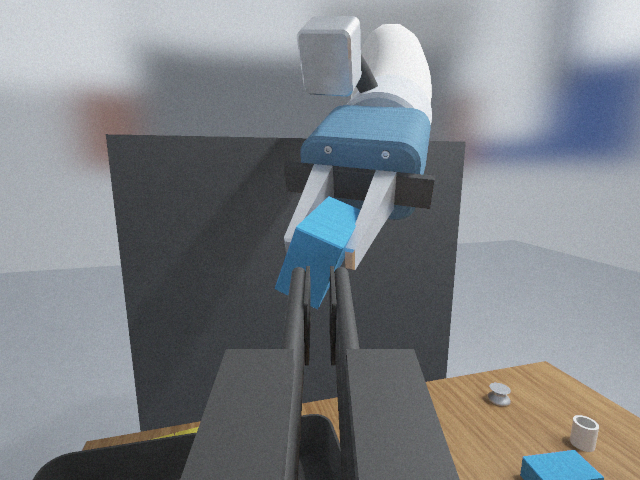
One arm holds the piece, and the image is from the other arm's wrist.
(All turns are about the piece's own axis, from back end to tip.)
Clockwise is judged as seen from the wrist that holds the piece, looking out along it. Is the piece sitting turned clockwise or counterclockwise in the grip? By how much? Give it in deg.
counterclockwise, 17 deg
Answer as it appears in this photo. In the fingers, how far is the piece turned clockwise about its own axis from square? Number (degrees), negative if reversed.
17
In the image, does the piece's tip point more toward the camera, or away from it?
toward
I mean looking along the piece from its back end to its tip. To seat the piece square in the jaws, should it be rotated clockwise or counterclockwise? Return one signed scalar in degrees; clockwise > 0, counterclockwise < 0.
17
